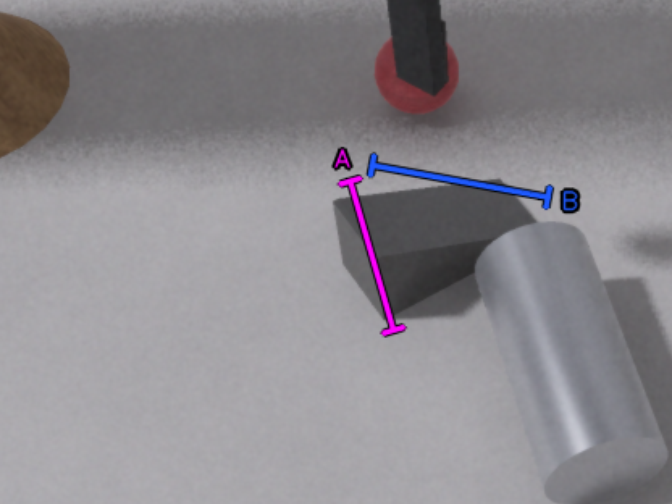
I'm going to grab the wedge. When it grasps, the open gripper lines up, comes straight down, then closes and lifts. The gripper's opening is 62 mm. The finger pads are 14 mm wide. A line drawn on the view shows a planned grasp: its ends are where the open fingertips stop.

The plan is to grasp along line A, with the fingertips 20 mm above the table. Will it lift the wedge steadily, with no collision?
Yes
